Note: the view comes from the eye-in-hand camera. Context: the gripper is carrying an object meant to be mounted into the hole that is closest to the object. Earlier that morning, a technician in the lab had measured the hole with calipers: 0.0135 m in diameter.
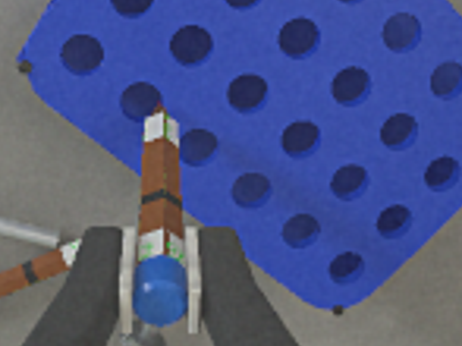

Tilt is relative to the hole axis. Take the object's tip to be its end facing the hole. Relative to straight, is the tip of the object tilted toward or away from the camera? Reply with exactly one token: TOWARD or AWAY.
TOWARD
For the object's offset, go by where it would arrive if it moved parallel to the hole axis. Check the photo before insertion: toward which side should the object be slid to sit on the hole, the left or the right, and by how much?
The left, 5.8 mm
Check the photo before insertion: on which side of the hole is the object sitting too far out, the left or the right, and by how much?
The right, 5.8 mm
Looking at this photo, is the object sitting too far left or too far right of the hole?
It's sitting too far right.
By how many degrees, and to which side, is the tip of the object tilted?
2° to the right
